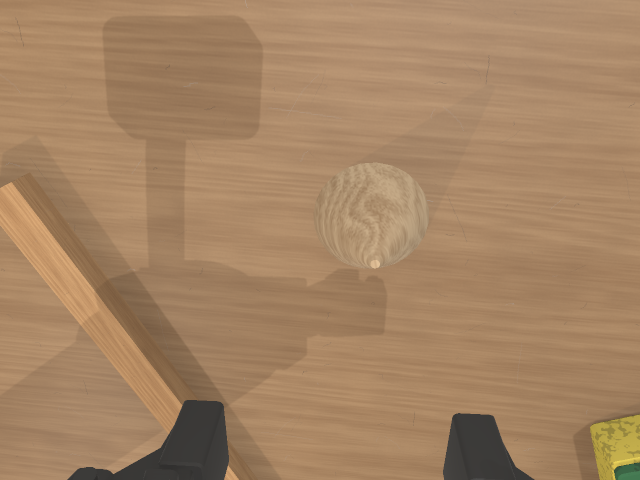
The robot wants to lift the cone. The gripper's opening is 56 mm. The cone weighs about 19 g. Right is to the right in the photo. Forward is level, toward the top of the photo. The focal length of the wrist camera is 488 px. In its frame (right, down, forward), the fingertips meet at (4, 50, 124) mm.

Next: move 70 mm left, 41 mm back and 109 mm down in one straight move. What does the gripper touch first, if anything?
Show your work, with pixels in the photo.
Path of the gripper's tip: (335, 438) to (199, 316)
Height above the table: 113 mm to 4 mm
After 127 mm, a finger hits the bar at (128, 336).
Answer: The bar

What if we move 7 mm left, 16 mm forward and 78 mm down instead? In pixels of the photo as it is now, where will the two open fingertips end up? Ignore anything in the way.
(250, 243) and (395, 248)

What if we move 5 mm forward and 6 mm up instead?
(219, 438) and (453, 451)
